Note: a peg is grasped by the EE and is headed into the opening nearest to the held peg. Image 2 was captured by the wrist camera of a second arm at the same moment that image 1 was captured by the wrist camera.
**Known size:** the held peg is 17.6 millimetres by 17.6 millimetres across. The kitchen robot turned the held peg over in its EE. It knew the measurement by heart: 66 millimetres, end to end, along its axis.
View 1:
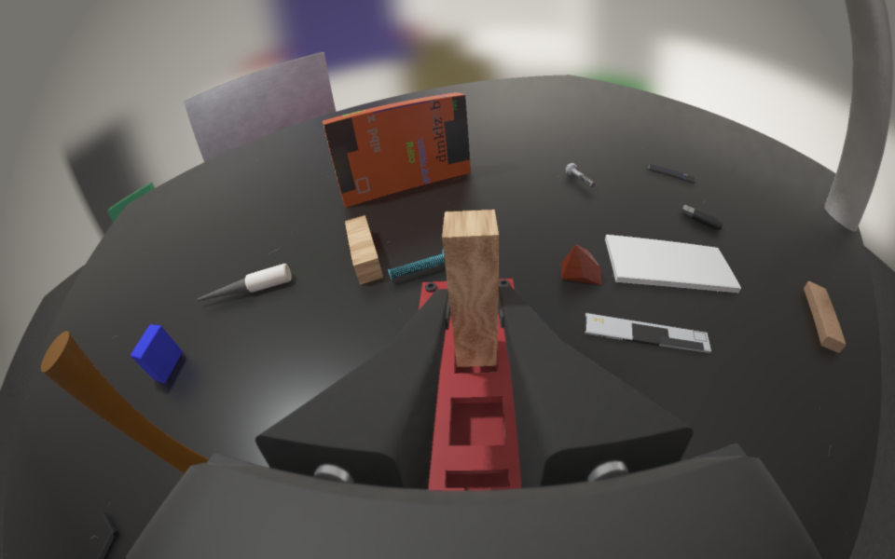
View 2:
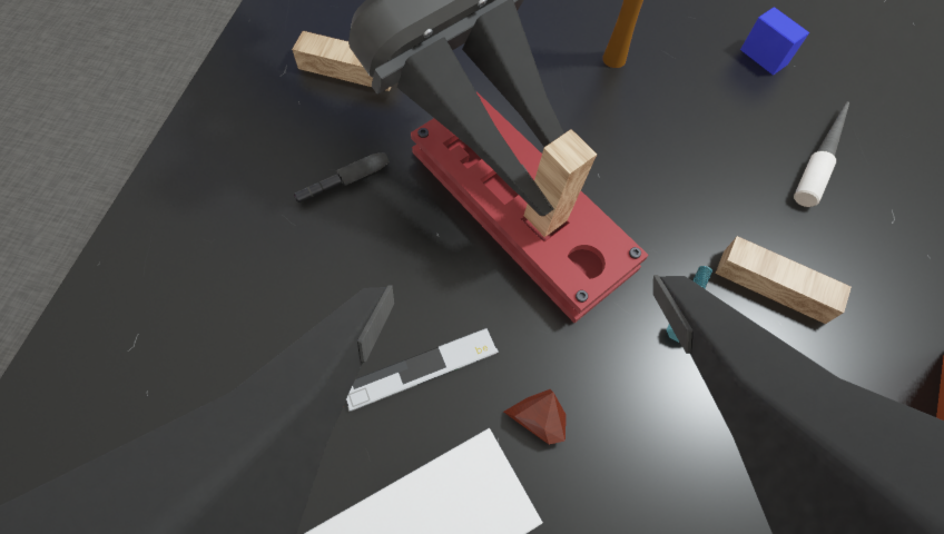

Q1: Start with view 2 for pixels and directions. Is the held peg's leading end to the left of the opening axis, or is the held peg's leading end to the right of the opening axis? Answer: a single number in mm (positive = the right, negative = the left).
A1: -0.1

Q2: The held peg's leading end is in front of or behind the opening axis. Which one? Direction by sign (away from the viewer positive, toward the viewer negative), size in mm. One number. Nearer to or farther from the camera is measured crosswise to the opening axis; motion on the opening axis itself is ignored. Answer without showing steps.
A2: -0.2

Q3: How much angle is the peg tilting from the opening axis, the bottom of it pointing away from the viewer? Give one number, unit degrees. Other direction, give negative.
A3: +2

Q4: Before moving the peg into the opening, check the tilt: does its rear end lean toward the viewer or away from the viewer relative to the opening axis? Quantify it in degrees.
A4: Toward, 2 degrees

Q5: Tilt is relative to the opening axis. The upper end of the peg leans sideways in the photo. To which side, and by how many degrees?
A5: Right, 3°

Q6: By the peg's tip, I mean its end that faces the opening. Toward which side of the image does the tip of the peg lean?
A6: Left
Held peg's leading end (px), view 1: (476, 350)
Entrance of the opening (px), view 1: (476, 355)
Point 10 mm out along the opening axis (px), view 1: (475, 342)
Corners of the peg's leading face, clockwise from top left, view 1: (457, 337), (494, 336), (496, 365), (456, 366)
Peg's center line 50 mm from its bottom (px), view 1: (472, 262)
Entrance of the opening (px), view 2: (545, 220)
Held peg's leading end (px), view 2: (545, 217)
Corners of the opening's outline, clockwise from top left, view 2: (521, 218), (546, 200), (568, 222), (544, 241)
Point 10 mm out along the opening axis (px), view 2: (547, 211)
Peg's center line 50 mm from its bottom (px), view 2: (563, 169)
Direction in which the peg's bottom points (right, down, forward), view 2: [-0.06, 0.40, 0.92]
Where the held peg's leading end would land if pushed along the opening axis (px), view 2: (544, 220)
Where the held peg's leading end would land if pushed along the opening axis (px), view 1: (476, 355)

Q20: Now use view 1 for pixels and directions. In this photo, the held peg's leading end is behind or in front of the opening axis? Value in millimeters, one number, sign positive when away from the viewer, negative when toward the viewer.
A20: 0.0
